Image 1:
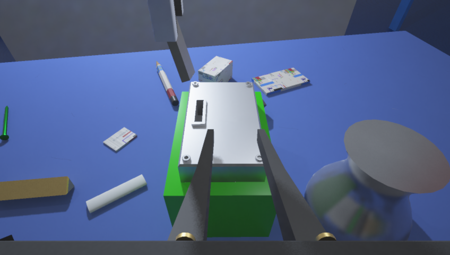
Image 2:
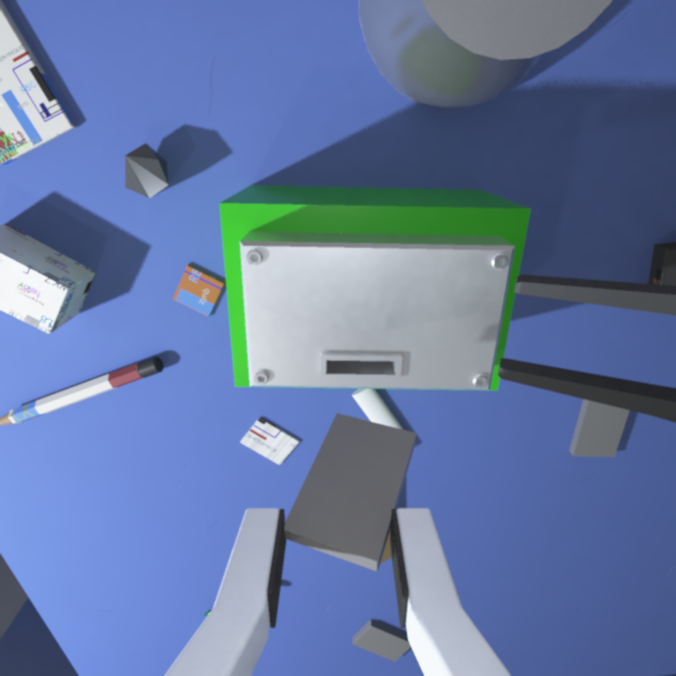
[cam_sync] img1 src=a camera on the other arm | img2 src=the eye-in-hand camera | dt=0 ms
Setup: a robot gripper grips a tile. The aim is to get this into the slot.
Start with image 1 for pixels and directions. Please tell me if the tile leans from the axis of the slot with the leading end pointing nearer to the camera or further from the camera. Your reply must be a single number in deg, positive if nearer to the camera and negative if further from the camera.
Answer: 23
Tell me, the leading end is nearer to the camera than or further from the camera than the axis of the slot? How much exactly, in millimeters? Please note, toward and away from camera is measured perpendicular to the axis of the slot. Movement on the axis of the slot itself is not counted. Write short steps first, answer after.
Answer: Image 1: leading end at (189, 77), slot at (199, 110)
Image 2: leading end at (375, 427), slot at (360, 367)
Let g be the gap along the axis, d the offset away from image 1's camera, and s the offset to the right in image 1
s ≈ -5.6 mm
In image 1 it looks 24.4 mm out along the axis: 0.77 g + 0.64 d + 0.01 s = 24.4
In image 2 it looks 3.0 mm across the axis (right is positive): -1.0 d + 0.01 s = 3.0
Solving: g = 34.3 mm, d = -3.1 mm
Answer: nearer, 3.1 mm
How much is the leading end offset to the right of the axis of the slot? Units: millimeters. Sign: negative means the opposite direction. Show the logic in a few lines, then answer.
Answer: Leading end at (189, 77), slot at (199, 110)
Gap along the axis ≈ 34.3 mm
Pushed straight in, it lands at (192, 113)
Its miss has a component of 6.8 px to the left
Scale that way ≈ 1.22 px/mm
Offset = 6.8 / 1.22 = 5.6 mm
Answer: -5.6
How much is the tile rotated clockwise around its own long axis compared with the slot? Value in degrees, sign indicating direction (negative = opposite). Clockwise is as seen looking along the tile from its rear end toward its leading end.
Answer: -1
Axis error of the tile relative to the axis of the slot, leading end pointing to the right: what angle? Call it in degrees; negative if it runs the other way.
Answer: 15
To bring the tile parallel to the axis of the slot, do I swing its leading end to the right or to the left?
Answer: left
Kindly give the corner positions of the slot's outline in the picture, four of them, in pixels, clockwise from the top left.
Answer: (196, 99), (203, 99), (202, 121), (194, 121)
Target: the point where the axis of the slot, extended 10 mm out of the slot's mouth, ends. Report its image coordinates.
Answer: (198, 100)
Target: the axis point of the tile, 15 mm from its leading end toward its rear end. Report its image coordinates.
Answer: (181, 56)
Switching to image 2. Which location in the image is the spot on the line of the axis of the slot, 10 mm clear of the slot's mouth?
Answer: (362, 379)
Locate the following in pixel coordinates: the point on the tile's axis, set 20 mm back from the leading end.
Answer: (357, 476)
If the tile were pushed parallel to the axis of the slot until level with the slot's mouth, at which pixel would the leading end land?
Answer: (369, 379)
